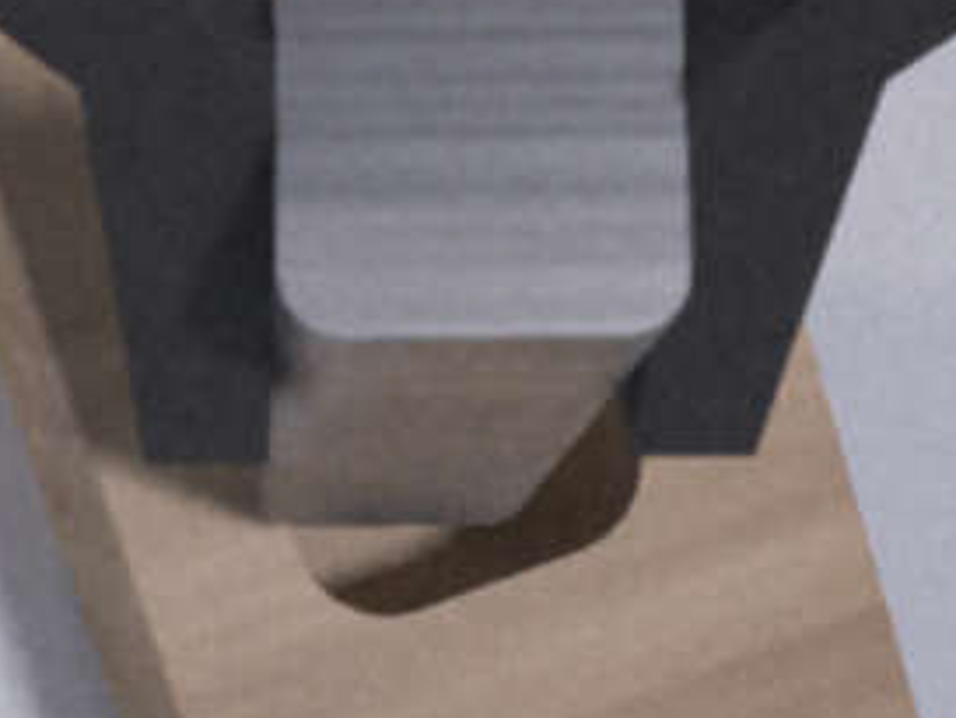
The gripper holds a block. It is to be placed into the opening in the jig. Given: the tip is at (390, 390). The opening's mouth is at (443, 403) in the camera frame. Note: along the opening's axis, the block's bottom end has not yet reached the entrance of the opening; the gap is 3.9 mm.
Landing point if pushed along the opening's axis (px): (372, 391)
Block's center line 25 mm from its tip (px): (425, 292)

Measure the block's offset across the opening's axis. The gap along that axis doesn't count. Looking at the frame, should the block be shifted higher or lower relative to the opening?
Lower

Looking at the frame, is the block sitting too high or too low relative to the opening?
Too high
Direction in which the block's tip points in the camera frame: [-0.02, 0.07, 1.00]
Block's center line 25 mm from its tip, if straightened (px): (525, 379)

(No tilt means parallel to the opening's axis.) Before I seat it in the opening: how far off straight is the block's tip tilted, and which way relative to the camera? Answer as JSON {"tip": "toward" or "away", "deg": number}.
{"tip": "away", "deg": 11}

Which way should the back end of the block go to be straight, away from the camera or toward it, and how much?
Away from the camera, 11 degrees.

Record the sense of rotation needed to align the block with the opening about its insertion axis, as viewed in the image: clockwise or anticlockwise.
anticlockwise

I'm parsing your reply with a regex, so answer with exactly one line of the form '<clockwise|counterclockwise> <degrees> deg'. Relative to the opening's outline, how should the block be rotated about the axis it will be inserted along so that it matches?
counterclockwise 19 deg

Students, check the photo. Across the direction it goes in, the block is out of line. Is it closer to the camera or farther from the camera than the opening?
Closer

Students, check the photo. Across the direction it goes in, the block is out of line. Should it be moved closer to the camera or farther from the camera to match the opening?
Farther
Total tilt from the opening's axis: 16 deg
